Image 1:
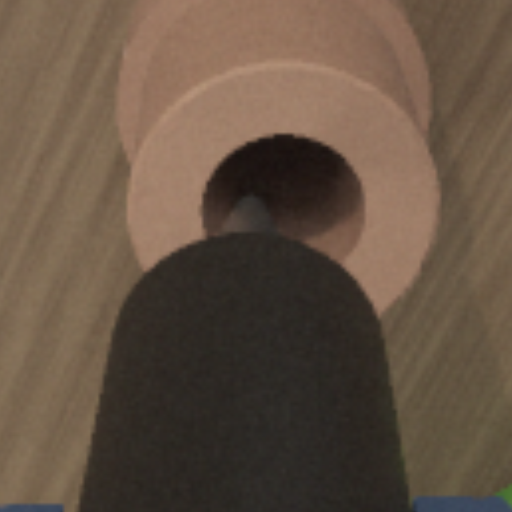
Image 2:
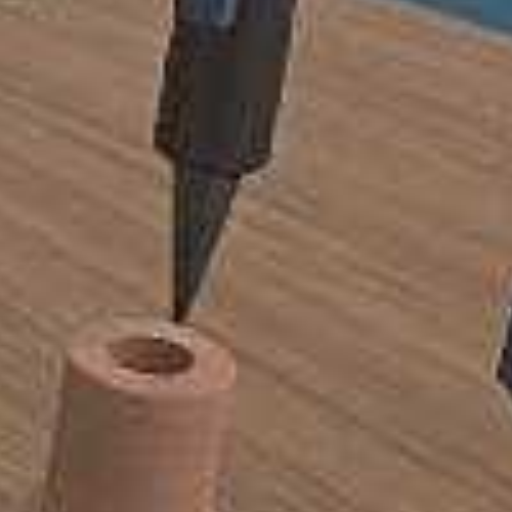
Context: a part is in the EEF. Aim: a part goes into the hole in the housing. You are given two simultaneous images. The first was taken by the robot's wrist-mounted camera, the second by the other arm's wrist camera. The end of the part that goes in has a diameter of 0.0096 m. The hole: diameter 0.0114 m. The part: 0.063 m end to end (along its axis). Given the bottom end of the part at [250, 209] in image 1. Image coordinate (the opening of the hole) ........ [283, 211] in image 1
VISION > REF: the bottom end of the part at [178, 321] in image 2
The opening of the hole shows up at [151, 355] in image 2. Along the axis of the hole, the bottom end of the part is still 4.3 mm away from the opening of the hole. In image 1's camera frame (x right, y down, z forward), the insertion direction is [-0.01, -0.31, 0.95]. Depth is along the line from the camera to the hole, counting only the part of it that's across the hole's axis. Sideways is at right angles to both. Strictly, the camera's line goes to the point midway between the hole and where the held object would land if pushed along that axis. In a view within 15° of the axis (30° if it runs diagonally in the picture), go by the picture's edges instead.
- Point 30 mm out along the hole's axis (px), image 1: [304, 429]
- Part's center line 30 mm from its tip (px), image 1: [246, 426]
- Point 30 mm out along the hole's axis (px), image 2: [187, 126]
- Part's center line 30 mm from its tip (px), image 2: [221, 90]
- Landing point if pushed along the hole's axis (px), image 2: [172, 353]
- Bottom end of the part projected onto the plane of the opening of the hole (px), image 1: [249, 185]
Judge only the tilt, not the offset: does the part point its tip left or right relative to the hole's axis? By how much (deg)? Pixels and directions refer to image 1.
Right, 1°
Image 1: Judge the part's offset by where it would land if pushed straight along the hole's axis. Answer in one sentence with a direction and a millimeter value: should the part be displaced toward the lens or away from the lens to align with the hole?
It should be displaced 2 mm away from the lens.
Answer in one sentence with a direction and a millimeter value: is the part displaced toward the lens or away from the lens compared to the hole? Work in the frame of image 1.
It is displaced 2 mm toward the lens.
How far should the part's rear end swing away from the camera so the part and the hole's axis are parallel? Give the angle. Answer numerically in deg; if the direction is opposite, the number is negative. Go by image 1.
1
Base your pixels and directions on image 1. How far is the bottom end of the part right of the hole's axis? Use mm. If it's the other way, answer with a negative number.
-2
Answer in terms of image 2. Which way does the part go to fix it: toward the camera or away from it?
Toward the camera, 2 mm.
